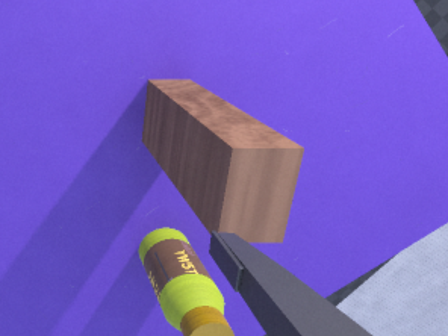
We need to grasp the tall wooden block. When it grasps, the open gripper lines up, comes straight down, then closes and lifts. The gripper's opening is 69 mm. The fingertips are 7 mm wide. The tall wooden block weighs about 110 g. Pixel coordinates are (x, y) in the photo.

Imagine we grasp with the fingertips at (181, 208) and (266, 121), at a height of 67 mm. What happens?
It slips out as the fingers close.
